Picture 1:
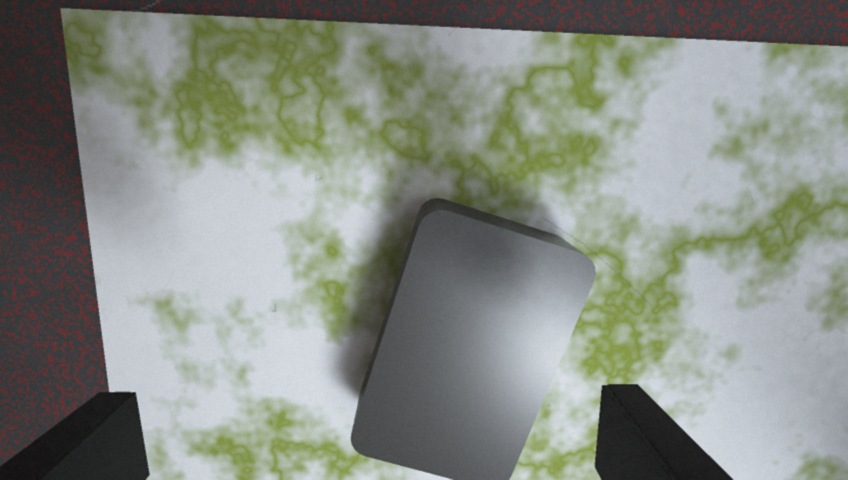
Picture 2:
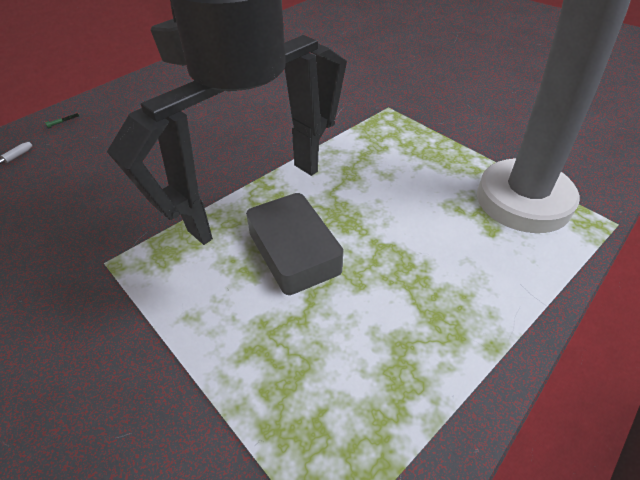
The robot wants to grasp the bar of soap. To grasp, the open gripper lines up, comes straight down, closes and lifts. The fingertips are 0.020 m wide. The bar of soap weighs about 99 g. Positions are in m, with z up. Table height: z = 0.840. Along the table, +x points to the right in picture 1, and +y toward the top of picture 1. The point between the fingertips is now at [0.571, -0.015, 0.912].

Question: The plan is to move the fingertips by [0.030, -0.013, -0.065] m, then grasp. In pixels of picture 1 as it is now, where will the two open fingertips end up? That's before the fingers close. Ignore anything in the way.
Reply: [338, 348] and [606, 345]

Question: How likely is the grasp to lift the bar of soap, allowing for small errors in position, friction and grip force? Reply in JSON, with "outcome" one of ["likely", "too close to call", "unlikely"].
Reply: {"outcome": "likely"}

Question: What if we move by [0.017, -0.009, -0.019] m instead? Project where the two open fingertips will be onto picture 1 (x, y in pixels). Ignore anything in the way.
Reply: [259, 413] and [631, 408]
